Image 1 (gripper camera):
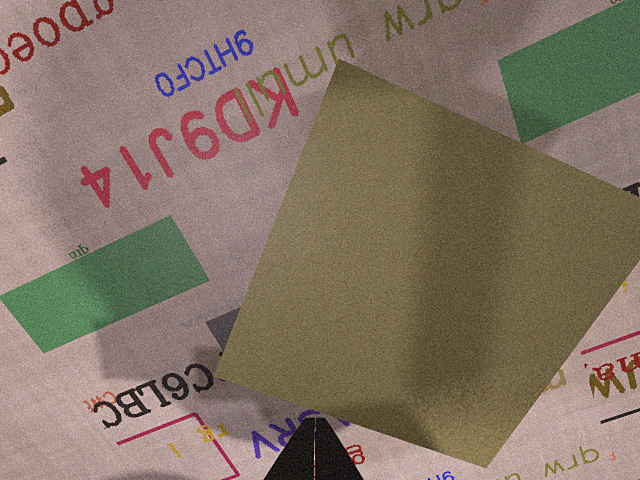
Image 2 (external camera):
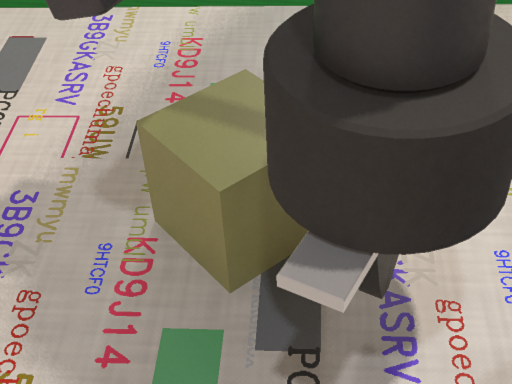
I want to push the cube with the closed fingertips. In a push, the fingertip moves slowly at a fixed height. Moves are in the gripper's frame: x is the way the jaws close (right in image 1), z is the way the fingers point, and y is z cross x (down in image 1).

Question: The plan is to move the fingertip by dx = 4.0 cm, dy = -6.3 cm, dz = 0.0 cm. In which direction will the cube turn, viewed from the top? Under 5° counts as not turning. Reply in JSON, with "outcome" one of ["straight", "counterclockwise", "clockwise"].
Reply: {"outcome": "counterclockwise"}

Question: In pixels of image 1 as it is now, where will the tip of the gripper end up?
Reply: (449, 265)

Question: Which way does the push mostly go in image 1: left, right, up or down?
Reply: up

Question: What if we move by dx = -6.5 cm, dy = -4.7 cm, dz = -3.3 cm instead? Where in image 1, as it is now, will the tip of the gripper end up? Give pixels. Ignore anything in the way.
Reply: (38, 376)

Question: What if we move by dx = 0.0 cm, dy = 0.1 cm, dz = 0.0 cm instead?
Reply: (315, 428)
